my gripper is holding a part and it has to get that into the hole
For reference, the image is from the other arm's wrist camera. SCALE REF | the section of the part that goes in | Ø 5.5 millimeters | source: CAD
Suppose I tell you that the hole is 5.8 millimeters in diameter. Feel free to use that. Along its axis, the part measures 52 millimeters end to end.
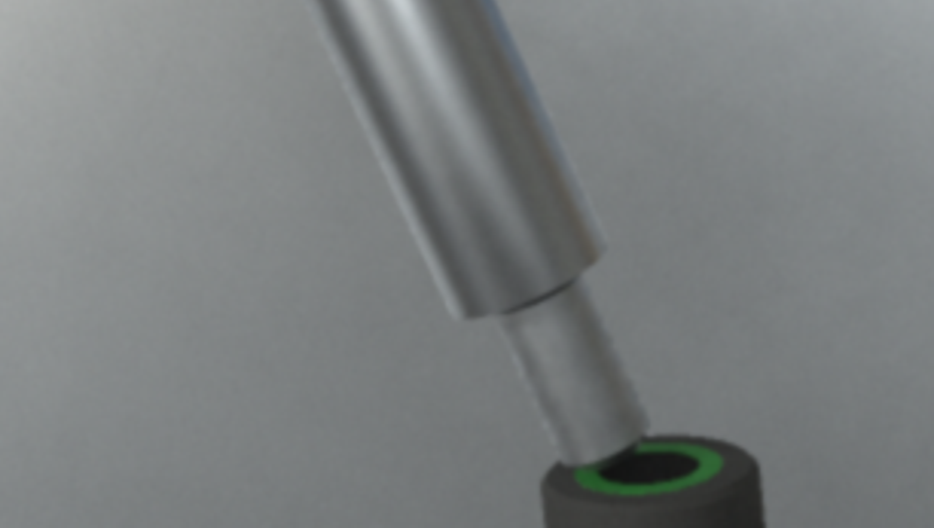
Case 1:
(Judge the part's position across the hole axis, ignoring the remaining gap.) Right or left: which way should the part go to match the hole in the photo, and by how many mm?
Right, 2 mm
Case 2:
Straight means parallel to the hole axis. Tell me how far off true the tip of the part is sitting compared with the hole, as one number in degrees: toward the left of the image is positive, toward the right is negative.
-18°
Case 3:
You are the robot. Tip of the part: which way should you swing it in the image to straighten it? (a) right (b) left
b
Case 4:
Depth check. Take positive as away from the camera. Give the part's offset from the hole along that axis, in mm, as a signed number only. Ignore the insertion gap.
+1
